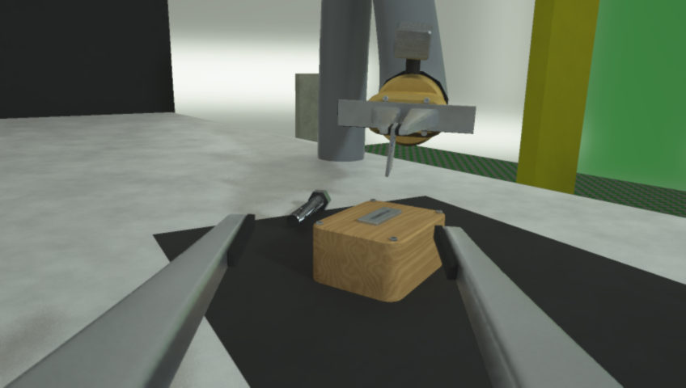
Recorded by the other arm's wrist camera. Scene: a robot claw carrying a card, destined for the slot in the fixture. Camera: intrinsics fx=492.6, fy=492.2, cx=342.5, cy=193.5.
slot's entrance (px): (380, 214)
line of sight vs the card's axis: 76 degrees
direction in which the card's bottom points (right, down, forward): [-0.10, 0.95, 0.29]
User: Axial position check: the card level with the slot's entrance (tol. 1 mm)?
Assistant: no
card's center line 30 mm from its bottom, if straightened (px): (390, 127)
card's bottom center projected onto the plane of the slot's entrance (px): (386, 213)
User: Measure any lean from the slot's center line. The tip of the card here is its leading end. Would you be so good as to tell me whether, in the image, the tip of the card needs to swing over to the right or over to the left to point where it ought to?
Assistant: It needs to swing 5° over to the right.
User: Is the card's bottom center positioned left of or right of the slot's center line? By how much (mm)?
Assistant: right, 4 mm
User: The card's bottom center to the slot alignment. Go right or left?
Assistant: left
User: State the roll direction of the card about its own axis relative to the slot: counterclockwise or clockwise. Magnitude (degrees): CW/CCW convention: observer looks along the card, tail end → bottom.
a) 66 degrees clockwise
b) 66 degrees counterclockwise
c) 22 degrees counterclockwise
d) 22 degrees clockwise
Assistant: c
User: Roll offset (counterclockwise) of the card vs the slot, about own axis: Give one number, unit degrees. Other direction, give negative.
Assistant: +22
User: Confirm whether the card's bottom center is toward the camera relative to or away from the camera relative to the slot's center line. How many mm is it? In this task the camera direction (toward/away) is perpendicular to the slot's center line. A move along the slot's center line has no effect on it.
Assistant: Can't tell exactly from this view: probably between 3 mm toward and 8 mm away. I'd look again from closer, or from another side.
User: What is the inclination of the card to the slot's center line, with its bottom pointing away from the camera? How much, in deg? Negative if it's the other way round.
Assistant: +3
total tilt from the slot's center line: 6 degrees
